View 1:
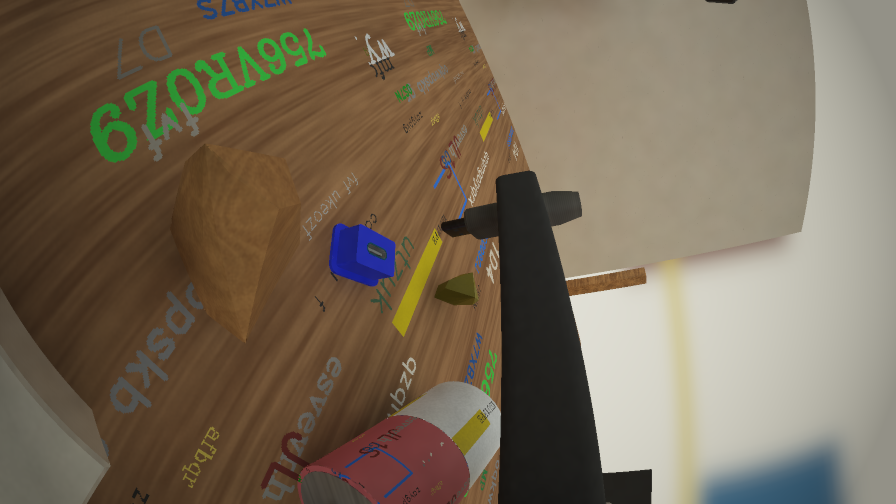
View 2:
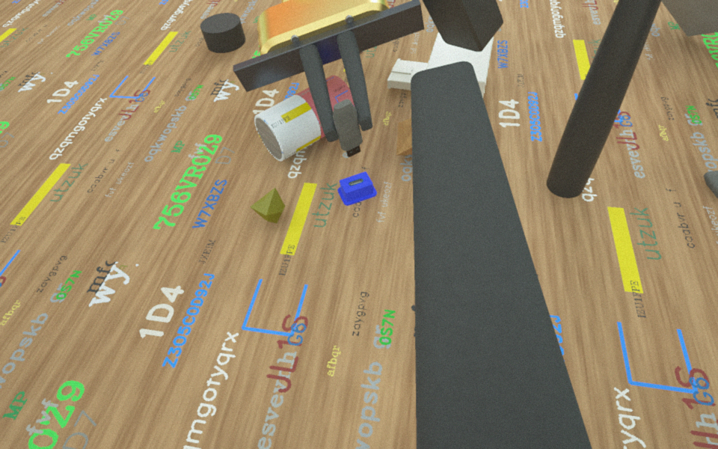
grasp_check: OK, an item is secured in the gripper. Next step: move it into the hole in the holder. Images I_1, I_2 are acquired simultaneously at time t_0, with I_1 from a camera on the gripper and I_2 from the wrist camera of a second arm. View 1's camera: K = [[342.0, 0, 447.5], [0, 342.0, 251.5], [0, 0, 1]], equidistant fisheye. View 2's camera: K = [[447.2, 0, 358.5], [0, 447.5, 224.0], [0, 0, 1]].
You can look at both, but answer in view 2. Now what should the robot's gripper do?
Tilt the item's rear end 5.0° right and 2.9° to the far side, pivoting on its tip. Turn it 6.0° clockwise, as seen from its rear end. Shift the item 0.9 mm left and 1.2 mm to the far side. Then guide it straight in.
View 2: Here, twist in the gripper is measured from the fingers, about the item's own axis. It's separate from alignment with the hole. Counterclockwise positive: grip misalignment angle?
+18.0°
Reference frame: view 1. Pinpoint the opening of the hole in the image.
[377, 251]
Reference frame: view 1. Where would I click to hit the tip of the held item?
[446, 230]
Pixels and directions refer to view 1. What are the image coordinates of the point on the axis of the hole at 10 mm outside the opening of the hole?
[404, 245]
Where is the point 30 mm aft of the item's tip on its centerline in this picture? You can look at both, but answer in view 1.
[560, 207]
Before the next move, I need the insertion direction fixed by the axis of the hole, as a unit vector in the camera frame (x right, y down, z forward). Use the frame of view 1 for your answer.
[-0.88, 0.17, 0.44]
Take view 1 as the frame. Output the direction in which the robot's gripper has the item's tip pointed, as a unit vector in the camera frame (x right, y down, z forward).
[-0.92, 0.17, 0.35]
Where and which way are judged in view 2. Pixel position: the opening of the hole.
[356, 182]
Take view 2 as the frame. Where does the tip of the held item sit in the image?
[354, 153]
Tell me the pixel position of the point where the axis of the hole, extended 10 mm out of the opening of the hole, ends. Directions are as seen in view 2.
[354, 170]
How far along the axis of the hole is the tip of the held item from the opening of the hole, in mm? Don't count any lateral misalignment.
24.0 mm
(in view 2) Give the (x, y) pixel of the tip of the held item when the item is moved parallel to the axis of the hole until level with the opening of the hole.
[357, 183]
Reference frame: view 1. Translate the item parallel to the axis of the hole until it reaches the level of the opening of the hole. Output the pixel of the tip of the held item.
[376, 246]
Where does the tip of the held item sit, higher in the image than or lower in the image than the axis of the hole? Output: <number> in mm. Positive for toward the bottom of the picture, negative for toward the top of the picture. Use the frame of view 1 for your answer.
-1.4
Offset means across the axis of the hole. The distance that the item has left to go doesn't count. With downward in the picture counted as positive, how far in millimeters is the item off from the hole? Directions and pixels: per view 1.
-1.4 mm
